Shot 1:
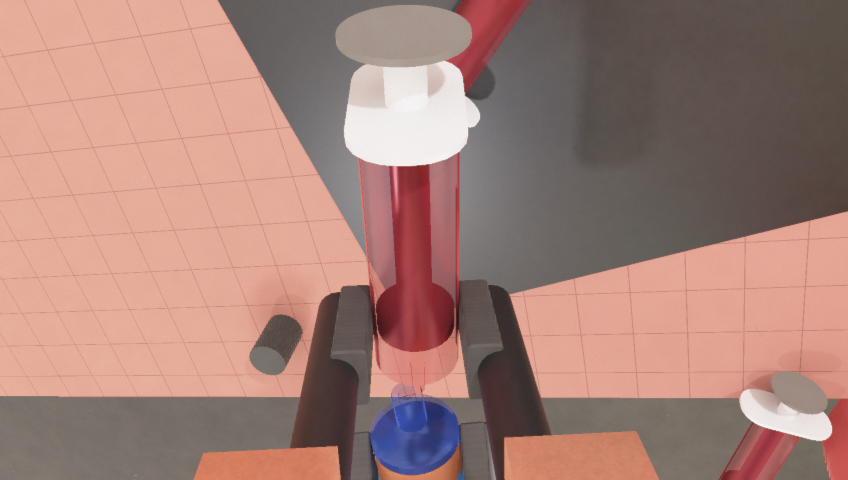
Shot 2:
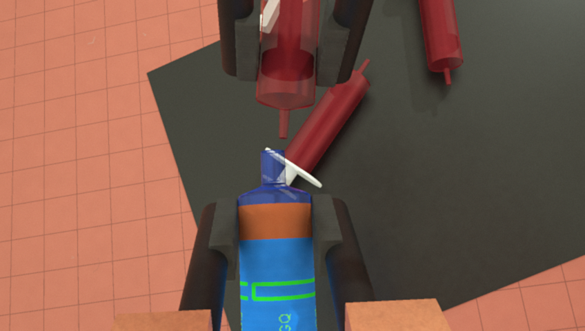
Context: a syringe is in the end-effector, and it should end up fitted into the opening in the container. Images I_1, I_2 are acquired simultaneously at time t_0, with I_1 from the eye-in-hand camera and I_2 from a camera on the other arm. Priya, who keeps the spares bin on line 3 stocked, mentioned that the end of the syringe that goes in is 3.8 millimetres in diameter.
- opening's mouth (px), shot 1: (406, 393)
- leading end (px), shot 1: (418, 389)
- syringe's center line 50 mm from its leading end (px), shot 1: (412, 242)
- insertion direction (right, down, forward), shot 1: [0.12, 0.77, 0.63]
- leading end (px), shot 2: (283, 138)
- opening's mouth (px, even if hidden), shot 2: (272, 151)
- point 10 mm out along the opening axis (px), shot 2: (271, 124)
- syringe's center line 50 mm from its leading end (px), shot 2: (291, 6)
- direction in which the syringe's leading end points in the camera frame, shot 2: [-0.06, 0.98, -0.17]
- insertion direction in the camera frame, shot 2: [0.04, 0.99, -0.14]
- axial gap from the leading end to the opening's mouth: 4.3 mm
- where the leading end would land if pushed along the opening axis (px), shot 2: (283, 150)
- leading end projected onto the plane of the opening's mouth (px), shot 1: (420, 399)
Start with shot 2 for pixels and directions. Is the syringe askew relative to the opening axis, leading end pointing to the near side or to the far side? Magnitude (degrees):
near side, 1.4 degrees
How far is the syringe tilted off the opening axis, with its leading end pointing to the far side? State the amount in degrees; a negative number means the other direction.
-1.4
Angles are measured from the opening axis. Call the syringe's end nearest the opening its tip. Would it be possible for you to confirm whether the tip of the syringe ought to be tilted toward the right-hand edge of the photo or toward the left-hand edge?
It ought to be tilted toward the right-hand edge.
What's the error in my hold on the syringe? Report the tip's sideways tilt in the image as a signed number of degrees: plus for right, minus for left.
-5.7°
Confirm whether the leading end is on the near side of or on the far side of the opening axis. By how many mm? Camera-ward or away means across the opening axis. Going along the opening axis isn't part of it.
near side, 2.7 mm
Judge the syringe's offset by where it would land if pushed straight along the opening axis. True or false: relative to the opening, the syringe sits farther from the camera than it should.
False
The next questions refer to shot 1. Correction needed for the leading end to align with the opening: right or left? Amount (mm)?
left, 3.4 mm
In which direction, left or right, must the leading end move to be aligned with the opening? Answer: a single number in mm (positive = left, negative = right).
+3.4
